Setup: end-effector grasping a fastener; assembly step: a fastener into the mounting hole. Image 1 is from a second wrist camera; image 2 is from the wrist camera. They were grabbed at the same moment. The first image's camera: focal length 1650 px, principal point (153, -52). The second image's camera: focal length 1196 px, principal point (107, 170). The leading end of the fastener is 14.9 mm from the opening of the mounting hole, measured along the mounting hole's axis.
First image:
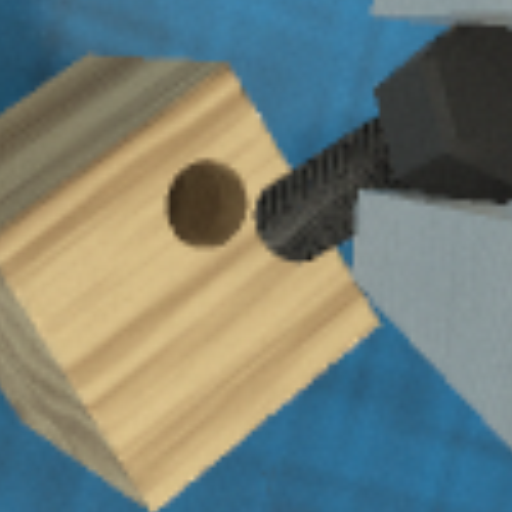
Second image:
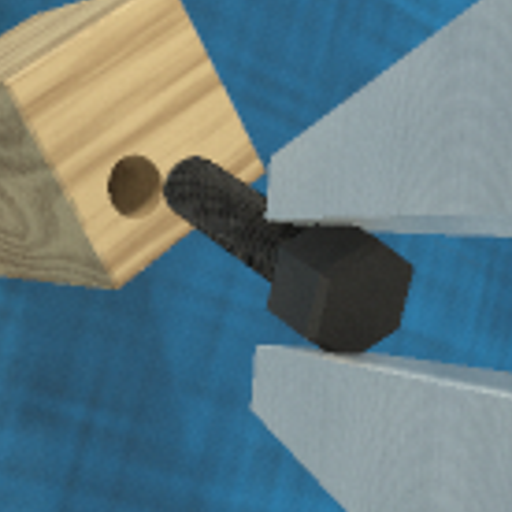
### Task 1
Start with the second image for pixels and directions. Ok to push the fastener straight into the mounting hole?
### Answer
Not yet. Tilt the fastener's back end 21.4° toward the top of the picture and 2.4° further from the camera, pivoting on its tip. Move the fastener 2 mm further from the camera. Then push it straight in.
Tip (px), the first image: (291, 221)
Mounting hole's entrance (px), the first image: (207, 204)
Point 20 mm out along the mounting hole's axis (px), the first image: (302, 227)
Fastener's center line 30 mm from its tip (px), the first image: (470, 117)
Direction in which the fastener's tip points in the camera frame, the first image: [-0.39, 0.40, 0.83]
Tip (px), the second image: (189, 184)
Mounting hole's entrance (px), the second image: (135, 186)
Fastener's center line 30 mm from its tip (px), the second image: (335, 284)
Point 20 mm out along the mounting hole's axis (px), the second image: (223, 184)
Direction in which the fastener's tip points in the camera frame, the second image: [-0.46, -0.34, 0.82]
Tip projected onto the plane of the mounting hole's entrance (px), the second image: (126, 185)
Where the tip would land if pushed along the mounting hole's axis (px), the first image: (221, 205)
